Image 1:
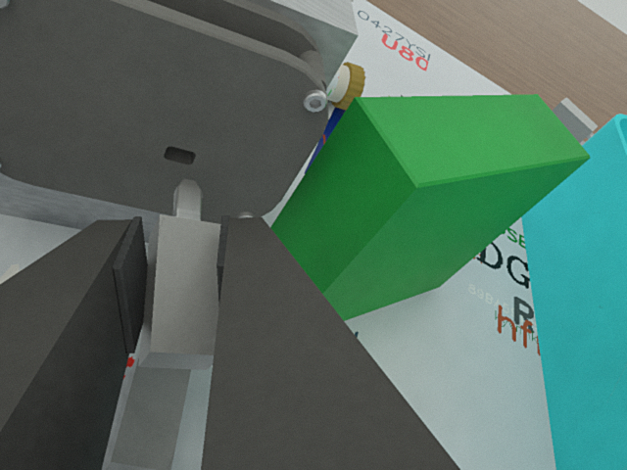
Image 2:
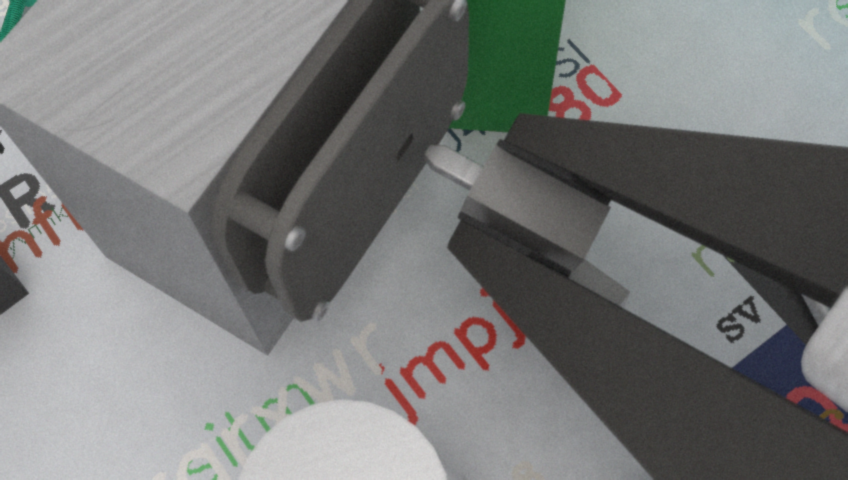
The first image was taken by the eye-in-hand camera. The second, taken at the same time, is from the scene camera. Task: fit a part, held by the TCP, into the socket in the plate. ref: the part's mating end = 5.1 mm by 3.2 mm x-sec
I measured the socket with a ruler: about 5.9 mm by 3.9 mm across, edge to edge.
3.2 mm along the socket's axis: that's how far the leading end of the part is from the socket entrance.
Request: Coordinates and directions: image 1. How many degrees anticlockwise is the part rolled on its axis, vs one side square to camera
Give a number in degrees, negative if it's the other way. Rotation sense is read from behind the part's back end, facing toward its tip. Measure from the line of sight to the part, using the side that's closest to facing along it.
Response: -13
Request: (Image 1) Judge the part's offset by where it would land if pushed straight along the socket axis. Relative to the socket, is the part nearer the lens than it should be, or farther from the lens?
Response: Farther
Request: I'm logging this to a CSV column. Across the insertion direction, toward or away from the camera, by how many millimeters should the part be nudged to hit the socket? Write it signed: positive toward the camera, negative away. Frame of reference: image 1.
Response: 3.9
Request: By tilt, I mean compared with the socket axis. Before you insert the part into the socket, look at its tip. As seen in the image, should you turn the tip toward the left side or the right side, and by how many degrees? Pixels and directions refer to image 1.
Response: The right side, 2 degrees
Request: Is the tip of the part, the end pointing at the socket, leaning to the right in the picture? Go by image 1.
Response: No
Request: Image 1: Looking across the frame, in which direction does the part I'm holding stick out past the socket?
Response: To the right.
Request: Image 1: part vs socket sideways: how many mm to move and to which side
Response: 2.2 mm, left
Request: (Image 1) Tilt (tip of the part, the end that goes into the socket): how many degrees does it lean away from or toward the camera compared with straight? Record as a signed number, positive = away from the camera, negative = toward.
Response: -10°
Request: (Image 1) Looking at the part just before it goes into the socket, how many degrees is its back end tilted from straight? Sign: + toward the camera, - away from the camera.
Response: -10°
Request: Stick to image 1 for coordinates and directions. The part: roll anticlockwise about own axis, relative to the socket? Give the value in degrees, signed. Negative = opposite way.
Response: 0
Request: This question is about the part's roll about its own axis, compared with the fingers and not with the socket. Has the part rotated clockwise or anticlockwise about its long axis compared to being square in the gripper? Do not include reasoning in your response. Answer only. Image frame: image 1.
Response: Clockwise
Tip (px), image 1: [188, 181]
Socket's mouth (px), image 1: [179, 155]
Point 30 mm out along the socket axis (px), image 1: [167, 282]
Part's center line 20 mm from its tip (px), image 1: [184, 272]
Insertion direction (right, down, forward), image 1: [-0.08, -0.80, 0.59]
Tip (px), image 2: [426, 151]
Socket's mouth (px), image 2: [404, 147]
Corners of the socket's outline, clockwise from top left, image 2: [412, 131], [413, 140], [397, 163], [396, 154]
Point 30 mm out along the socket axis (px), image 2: [539, 220]
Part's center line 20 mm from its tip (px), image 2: [515, 199]
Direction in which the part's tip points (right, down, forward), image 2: [-0.87, -0.48, 0.05]
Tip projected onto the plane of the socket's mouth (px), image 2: [413, 143]
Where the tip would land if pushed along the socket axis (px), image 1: [189, 170]
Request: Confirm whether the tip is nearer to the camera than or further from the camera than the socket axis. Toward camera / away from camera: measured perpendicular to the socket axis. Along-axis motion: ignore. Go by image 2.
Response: Further
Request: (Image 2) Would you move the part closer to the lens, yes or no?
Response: Yes
